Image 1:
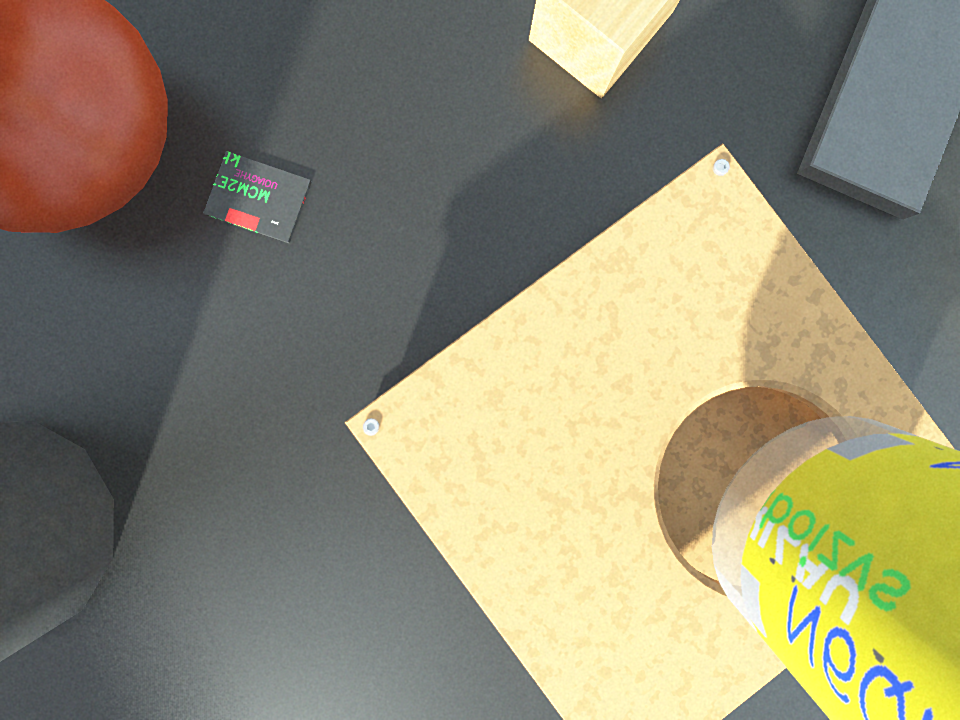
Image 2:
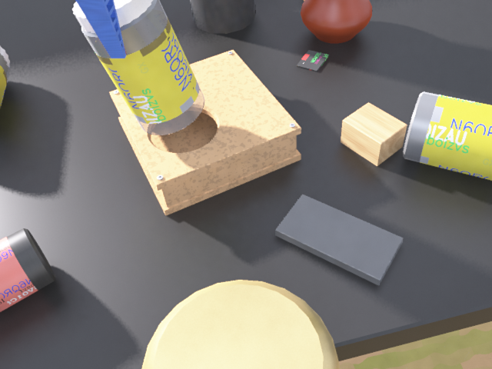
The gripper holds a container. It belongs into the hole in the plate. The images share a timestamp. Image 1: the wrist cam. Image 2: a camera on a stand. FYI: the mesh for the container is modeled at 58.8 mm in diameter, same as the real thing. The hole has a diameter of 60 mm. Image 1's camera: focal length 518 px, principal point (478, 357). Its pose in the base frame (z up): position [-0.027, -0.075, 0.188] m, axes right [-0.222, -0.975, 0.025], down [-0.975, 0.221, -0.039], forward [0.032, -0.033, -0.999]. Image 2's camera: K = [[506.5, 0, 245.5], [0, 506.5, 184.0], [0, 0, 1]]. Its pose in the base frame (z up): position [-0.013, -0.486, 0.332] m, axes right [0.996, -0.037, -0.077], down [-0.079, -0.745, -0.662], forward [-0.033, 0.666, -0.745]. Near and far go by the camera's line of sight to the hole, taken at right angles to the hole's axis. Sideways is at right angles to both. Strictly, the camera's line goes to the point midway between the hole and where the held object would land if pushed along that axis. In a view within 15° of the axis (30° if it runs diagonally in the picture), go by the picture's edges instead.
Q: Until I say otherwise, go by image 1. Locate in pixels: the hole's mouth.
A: (763, 490)
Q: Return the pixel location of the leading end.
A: (821, 526)
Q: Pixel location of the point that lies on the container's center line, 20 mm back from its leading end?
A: (889, 573)
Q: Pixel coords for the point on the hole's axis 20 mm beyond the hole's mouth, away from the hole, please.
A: (809, 508)
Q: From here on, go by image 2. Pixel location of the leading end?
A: (173, 112)
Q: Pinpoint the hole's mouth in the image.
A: (183, 127)
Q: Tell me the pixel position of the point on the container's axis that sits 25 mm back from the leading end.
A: (160, 89)
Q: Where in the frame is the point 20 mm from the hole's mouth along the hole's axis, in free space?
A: (179, 109)
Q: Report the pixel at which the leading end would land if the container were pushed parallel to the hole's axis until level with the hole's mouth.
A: (177, 129)
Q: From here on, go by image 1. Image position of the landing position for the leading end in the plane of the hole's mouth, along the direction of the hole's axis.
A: (775, 507)
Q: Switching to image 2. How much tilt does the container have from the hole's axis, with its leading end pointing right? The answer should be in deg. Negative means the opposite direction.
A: 12
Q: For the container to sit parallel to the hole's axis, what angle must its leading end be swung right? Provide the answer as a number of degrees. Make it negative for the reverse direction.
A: -12
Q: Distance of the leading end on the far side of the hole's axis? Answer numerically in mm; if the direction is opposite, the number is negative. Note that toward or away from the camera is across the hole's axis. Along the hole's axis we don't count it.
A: -1.0
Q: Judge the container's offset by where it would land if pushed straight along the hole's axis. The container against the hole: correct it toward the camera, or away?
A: away
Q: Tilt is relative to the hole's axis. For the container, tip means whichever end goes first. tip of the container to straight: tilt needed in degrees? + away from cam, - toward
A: +3°
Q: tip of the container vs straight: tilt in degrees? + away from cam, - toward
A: -3°
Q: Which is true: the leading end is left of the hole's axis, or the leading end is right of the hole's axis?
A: Left
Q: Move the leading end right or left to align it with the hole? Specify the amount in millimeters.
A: 5.6 mm right
